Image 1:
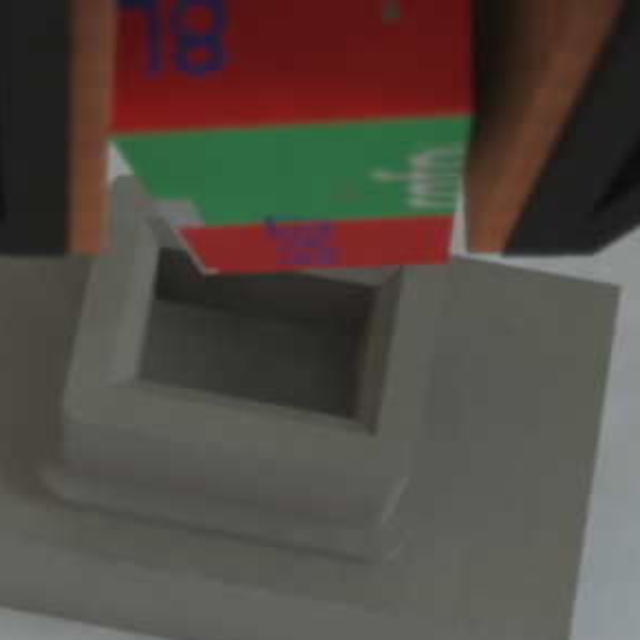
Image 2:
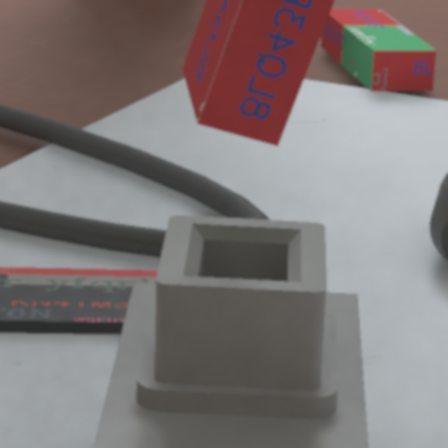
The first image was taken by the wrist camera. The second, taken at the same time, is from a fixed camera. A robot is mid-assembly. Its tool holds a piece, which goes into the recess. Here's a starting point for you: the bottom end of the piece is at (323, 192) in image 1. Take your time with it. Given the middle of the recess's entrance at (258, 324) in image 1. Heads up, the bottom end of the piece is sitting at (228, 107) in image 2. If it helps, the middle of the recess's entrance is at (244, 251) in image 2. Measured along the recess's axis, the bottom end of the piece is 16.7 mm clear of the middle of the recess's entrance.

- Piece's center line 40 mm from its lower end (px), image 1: (290, 37)
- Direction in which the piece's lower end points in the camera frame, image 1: [0.16, -0.04, 0.99]
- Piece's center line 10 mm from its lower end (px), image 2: (258, 28)
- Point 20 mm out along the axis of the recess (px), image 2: (251, 84)
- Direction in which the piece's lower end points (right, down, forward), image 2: [-0.37, 0.81, 0.46]
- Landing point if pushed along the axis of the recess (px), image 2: (224, 244)
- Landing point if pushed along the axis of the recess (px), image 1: (294, 297)
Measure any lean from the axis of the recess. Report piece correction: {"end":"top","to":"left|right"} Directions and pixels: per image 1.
{"end":"top","to":"right"}
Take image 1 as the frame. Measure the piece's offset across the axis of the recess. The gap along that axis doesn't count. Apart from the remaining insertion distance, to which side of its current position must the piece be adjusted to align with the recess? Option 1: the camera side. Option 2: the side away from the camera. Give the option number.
1
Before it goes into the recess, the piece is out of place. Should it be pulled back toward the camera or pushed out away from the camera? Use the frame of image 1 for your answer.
Pulled back
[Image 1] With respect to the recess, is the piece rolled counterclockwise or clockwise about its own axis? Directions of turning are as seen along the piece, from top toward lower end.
Counterclockwise
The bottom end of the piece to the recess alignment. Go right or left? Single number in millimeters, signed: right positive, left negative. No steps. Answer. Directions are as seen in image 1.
-2.1
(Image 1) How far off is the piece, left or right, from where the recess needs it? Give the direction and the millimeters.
2.1 mm right
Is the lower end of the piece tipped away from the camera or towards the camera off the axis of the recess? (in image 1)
Away
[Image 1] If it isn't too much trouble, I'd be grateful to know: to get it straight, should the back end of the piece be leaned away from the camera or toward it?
Away
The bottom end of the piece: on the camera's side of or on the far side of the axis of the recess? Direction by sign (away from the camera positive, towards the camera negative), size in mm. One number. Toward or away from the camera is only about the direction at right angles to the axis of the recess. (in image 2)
2.3
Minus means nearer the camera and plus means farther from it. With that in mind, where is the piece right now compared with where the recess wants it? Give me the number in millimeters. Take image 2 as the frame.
+2.3 mm
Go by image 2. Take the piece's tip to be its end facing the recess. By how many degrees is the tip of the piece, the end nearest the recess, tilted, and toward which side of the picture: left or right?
17.3° to the left
